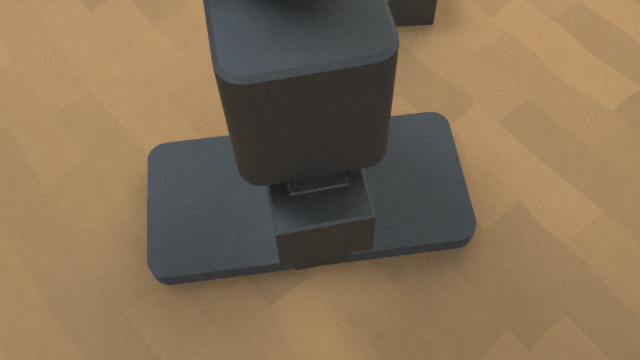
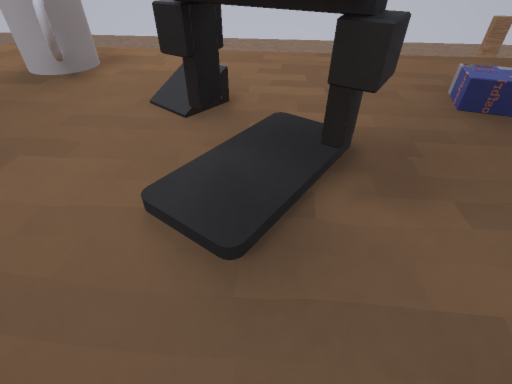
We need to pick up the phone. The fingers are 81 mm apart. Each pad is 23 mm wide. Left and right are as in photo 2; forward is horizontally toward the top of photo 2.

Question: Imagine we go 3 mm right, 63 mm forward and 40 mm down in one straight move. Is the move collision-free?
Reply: No.
